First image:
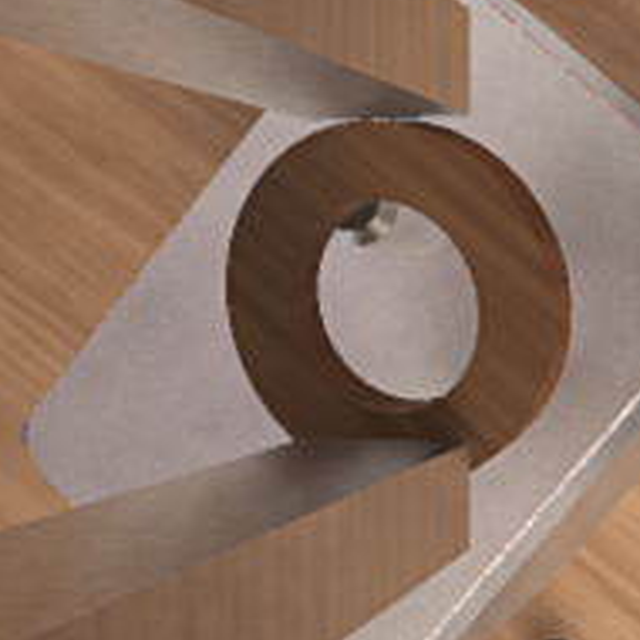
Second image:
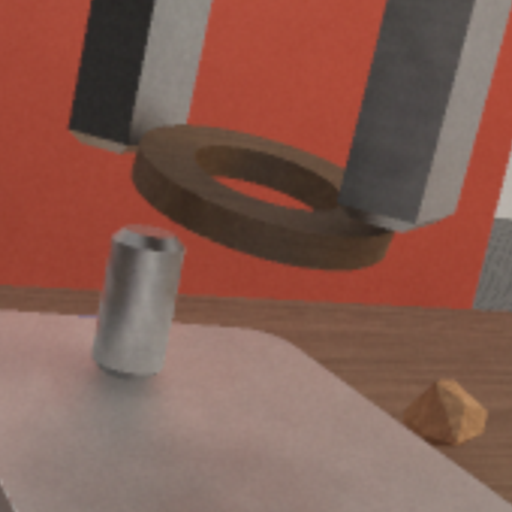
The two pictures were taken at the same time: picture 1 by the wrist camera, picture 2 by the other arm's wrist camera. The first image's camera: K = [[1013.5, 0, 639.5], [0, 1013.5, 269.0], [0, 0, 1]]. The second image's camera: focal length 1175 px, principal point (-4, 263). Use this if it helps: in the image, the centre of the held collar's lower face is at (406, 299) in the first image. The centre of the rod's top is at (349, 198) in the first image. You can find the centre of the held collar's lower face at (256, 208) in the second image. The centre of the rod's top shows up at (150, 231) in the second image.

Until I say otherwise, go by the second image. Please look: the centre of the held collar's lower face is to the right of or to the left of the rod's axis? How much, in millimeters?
13.8 mm right

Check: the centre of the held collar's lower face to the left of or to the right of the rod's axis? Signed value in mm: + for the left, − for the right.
-13.8

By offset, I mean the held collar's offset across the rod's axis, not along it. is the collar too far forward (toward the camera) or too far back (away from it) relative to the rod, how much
too far back, 3.7 mm

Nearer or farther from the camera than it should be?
farther

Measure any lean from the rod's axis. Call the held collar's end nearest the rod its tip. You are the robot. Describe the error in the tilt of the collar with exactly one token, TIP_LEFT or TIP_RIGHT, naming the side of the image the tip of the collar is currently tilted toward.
TIP_LEFT

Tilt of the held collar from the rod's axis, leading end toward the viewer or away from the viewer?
Away

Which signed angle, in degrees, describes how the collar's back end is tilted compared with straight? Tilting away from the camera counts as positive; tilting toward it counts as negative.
-10°
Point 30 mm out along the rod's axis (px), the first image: (167, 160)
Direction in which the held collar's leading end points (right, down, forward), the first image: [0.31, -0.15, 0.94]
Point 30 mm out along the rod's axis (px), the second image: (189, 10)
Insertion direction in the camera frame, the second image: [-0.14, 0.96, 0.24]
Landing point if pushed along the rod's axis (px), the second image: (249, 244)
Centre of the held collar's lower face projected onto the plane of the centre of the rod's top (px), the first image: (427, 299)
